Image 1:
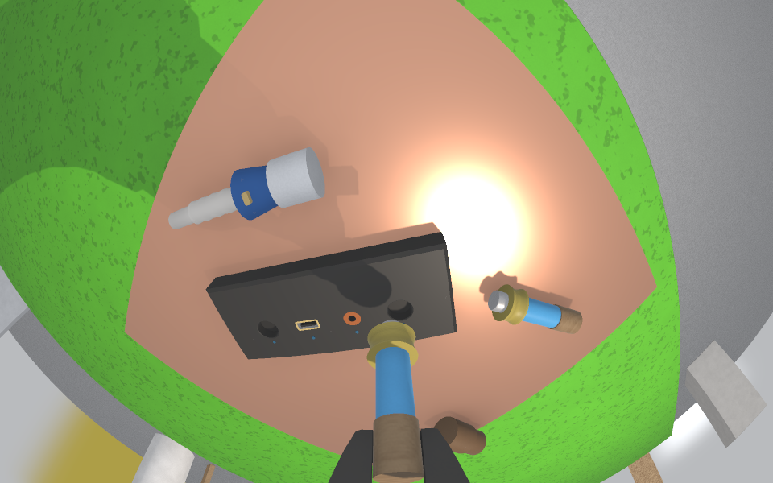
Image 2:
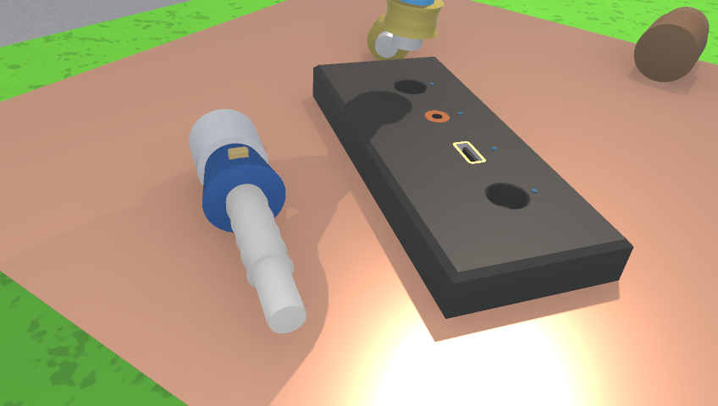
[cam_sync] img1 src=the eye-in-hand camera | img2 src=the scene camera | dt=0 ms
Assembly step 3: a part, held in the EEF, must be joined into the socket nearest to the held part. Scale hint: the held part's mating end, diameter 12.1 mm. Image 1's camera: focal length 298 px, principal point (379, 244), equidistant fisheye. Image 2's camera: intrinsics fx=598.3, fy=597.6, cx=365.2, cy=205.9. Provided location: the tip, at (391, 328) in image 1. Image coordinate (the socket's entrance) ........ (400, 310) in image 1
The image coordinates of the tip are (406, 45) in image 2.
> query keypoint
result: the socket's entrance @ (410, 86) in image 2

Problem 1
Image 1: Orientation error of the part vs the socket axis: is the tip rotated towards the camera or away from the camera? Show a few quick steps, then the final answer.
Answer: If it were straight, the part would be seen about 42° from end-on
It's seen about 46° from end-on
Its back end leans 46 - 42 = 4° away from the camera, so its tip points towards the camera
=> towards

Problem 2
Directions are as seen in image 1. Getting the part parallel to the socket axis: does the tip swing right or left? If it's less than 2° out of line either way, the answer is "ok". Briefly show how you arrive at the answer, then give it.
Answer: Tip at (391, 328)
50 mm back along its center line: (395, 422)
If it were straight, that would be at (393, 418)
The difference has a component of 2.2 px right
At about 2.77 px/mm, that's 2.2 / 2.77 = 0.8 mm
Its back end leans asin(0.8 / 50) = 1° that way, so its tip points left
=> ok

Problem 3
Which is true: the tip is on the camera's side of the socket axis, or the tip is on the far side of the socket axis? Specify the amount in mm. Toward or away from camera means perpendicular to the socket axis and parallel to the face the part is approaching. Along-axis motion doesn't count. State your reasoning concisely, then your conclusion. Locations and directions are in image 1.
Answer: Image 1: tip at (391, 328), socket at (400, 310)
Image 2: tip at (406, 45), socket at (410, 86)
Let g be the gap along the axis, d the offset away from image 1's camera, and s the offset to the right in image 1
s ≈ -5.1 mm
In image 1 it looks 8.3 mm out along the axis: 0.62 g + 0.78 d + 0.02 s = 8.3
In image 2 it looks 15.6 mm out along the axis: 0.91 g + 0.12 d + 0.4 s = 15.6
Solving: g = 20.1 mm, d = -5.2 mm
=> 5.2 mm to the camera's side
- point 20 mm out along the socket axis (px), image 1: (401, 335)
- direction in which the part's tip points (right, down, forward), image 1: [-0.01, -0.49, 0.87]
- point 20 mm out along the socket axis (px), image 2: (416, 40)
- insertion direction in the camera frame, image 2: [-0.07, 0.80, 0.60]
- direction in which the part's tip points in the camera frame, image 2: [-0.14, 0.81, 0.57]
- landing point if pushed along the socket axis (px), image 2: (400, 91)
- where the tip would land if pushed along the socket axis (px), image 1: (390, 303)
